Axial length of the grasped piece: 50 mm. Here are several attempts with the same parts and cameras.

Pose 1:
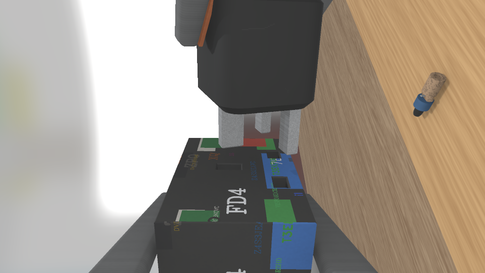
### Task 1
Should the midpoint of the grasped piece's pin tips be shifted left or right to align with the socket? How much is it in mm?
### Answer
0 mm
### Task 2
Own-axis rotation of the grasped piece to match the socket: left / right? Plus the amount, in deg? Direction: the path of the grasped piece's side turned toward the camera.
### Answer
left, 19°
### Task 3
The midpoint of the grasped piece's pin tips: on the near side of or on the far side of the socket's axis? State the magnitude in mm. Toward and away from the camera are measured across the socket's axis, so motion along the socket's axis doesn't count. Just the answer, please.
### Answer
far side, 6 mm

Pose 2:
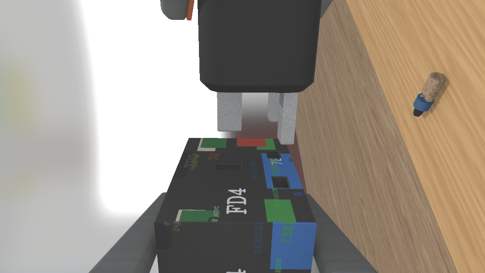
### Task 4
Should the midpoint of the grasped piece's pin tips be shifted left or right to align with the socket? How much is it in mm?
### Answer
0 mm
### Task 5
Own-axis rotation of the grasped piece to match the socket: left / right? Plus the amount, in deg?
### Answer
left, 3°
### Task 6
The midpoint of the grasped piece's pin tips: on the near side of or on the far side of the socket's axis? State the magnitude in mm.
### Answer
0 mm

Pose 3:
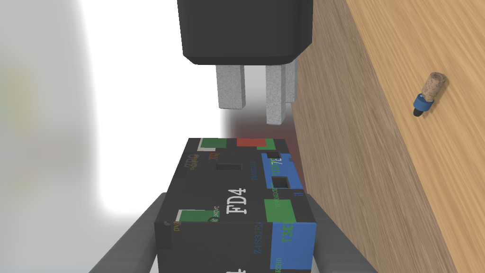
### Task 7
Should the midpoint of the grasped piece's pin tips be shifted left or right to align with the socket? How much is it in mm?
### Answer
left, 1 mm
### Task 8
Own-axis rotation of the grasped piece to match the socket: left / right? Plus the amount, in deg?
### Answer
right, 19°
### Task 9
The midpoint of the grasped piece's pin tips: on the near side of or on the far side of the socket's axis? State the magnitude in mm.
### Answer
near side, 3 mm

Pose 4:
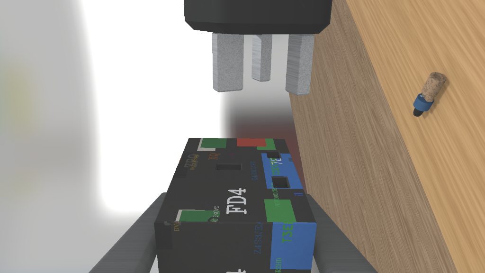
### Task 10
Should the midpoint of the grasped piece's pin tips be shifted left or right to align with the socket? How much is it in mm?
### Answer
right, 1 mm
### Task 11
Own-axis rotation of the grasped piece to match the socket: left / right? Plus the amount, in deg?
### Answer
left, 25°
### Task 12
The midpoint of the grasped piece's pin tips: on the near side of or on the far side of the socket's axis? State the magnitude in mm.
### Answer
near side, 6 mm

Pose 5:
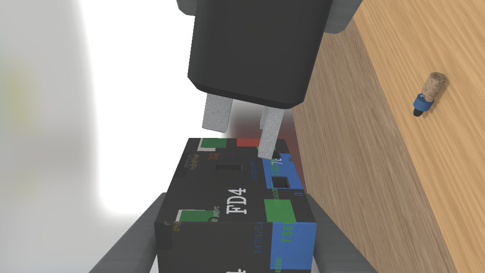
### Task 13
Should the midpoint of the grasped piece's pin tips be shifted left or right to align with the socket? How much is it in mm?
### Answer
right, 5 mm
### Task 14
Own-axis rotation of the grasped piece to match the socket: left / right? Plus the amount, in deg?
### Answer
right, 5°
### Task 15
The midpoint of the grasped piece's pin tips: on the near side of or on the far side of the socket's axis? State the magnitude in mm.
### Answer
near side, 3 mm
